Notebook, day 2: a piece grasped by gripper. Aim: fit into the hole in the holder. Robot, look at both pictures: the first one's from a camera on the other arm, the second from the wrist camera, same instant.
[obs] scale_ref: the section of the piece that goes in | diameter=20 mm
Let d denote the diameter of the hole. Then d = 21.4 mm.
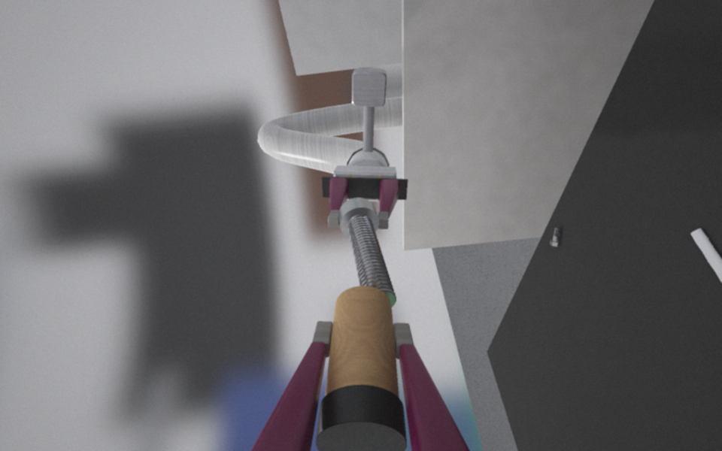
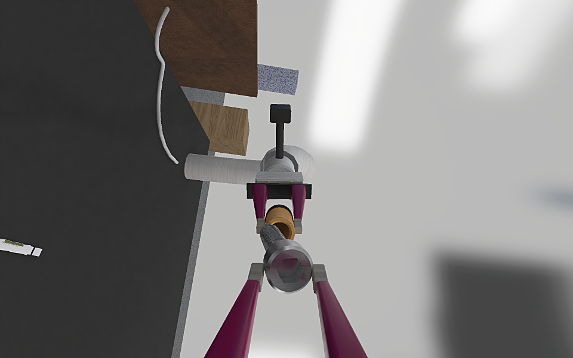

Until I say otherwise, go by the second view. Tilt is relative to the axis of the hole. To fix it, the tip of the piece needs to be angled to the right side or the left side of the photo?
It needs to be angled to the right side.

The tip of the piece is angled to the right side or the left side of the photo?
It is angled to the left side.

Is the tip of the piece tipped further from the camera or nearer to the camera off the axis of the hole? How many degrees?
2° further
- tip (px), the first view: (380, 302)
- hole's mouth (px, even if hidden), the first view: (363, 306)
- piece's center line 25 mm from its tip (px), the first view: (372, 273)
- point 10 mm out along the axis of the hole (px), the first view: (363, 294)
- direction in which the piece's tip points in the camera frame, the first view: [0.15, 0.56, -0.82]
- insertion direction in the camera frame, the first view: [-0.02, 0.53, -0.85]
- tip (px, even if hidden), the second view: (269, 233)
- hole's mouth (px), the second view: (279, 232)
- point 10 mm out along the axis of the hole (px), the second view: (279, 235)
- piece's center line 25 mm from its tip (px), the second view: (273, 240)
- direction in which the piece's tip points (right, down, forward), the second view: [-0.20, -0.03, 0.98]
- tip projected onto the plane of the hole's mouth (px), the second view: (269, 232)
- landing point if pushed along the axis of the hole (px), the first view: (380, 306)
